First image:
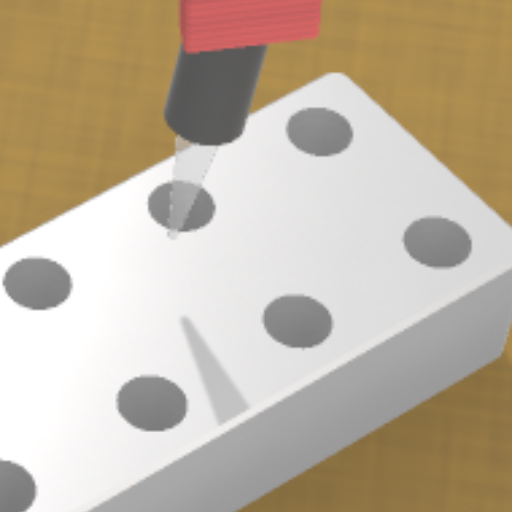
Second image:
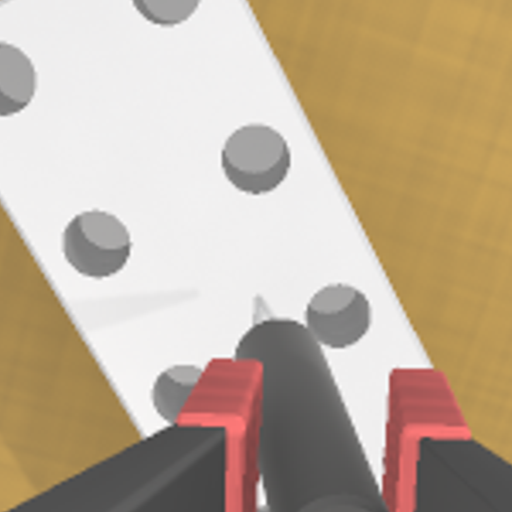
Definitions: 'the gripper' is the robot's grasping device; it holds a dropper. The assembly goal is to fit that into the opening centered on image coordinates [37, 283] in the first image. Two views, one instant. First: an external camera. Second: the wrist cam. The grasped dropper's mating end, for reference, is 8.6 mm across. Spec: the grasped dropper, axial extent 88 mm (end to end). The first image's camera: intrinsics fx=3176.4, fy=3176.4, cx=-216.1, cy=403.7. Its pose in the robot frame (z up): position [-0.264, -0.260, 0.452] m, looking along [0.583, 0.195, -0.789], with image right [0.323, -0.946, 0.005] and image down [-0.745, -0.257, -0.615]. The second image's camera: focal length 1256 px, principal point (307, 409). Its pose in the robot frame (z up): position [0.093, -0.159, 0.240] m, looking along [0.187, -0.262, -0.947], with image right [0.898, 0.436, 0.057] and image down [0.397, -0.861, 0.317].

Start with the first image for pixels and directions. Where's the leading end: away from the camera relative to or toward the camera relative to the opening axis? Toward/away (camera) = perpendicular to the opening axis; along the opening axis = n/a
Away
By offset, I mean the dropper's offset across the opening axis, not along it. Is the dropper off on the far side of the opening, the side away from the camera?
Yes
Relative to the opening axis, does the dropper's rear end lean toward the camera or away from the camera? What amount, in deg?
Away, 6.9 degrees
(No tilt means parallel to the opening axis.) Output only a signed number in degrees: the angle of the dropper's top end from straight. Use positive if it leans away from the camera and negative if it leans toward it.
6.9
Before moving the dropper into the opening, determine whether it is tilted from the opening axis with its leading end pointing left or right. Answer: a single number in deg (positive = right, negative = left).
-5.1
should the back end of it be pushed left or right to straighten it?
left
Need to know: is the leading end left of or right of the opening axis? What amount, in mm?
Right, 23 mm
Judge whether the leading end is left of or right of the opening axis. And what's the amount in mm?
Right, 23 mm
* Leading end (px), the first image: (172, 236)
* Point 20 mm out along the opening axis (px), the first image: (45, 211)
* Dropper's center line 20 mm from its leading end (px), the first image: (194, 154)
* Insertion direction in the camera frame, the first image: [0.00, 0.61, 0.79]
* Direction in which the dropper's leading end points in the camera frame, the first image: [-0.11, 0.69, 0.72]
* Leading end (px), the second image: (258, 299)
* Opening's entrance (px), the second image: (255, 159)
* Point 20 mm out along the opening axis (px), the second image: (258, 174)
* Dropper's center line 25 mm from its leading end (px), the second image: (275, 351)
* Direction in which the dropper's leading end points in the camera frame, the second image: [-0.15, -0.42, 0.89]
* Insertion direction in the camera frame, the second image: [-0.06, -0.32, 0.95]
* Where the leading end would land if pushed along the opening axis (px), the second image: (257, 287)
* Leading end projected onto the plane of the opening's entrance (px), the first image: (166, 271)
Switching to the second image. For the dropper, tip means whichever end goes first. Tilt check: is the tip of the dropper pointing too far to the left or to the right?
left
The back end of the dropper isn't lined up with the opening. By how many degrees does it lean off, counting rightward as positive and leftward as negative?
+5.1°
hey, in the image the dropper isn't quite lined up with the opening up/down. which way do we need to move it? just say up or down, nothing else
up
